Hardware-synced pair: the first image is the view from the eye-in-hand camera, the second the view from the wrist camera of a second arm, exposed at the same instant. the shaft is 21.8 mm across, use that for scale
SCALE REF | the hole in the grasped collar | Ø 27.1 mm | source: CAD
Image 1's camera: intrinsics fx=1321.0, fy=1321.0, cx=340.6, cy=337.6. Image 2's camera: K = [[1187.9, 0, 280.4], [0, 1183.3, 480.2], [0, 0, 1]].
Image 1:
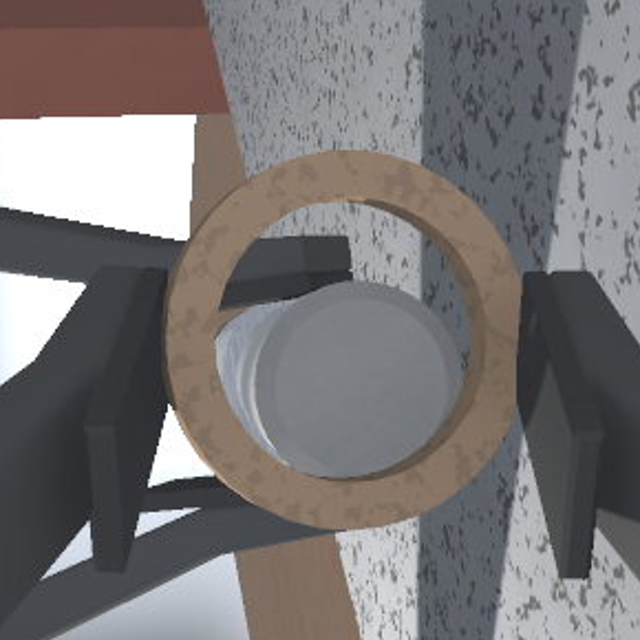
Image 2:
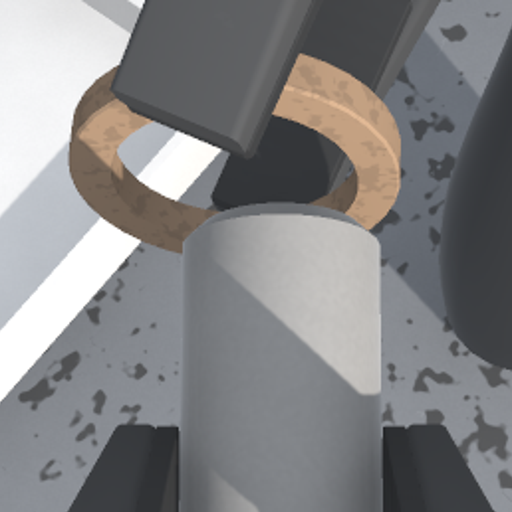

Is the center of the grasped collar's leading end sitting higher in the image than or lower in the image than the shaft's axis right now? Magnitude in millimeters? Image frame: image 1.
higher, 4.7 mm

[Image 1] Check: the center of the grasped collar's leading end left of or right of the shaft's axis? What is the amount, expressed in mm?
left, 2.7 mm

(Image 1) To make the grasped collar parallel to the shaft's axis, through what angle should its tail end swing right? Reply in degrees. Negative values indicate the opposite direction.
-10

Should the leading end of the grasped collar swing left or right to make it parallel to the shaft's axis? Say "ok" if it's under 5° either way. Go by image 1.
right
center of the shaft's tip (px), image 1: [362, 386]
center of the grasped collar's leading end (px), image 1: [341, 339]
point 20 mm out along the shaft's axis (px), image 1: [393, 392]
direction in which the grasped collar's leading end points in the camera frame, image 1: [-0.29, 0.00, 0.96]
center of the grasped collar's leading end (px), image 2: [234, 183]
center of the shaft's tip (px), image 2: [280, 232]
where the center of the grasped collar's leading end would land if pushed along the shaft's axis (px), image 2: [234, 226]
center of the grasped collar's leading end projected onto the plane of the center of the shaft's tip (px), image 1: [336, 340]

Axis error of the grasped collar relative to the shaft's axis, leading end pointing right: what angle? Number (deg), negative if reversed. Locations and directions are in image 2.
-2
